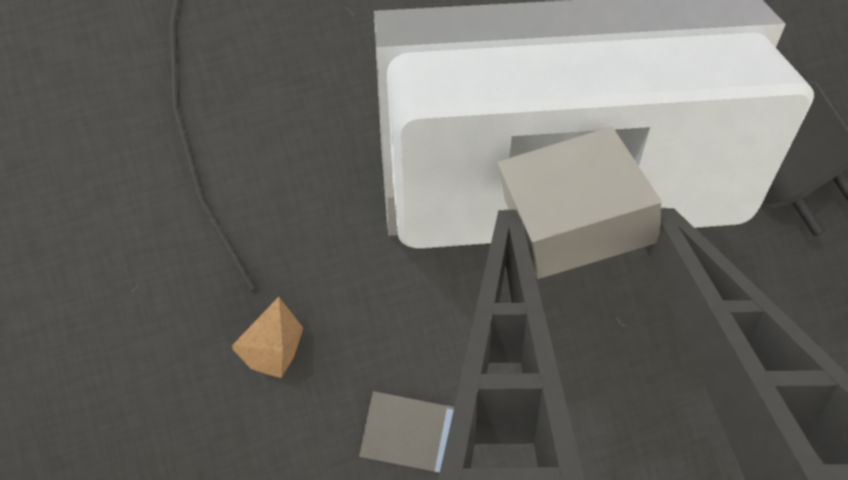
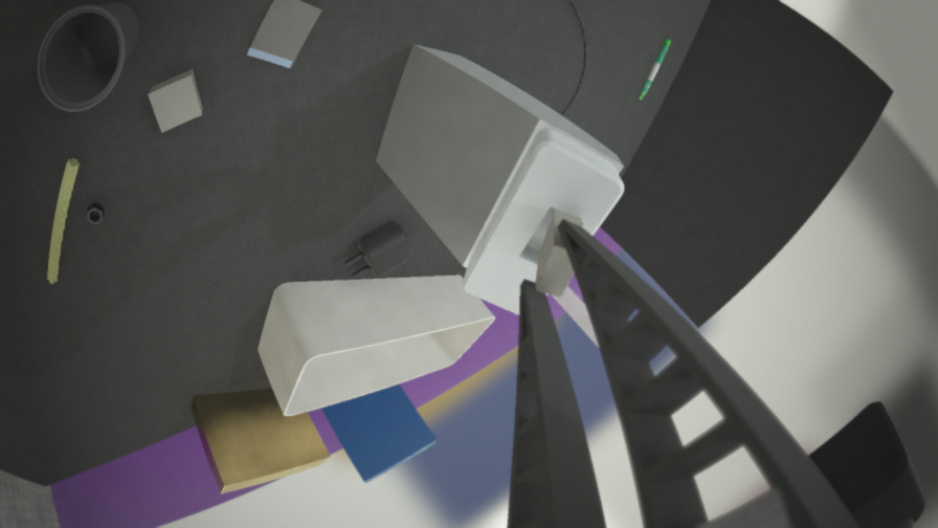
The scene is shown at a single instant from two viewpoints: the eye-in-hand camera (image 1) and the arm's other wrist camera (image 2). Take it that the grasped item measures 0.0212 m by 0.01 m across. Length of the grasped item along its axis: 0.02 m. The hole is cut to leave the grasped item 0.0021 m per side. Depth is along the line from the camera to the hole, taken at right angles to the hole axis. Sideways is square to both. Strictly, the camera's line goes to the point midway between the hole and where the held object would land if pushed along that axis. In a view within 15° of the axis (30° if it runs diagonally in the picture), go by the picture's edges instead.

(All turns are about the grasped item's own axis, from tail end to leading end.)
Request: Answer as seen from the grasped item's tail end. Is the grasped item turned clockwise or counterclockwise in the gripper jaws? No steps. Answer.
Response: counterclockwise

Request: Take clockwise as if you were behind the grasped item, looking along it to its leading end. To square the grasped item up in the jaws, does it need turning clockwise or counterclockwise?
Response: clockwise

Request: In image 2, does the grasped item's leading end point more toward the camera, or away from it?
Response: away

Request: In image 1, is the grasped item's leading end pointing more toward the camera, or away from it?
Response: away
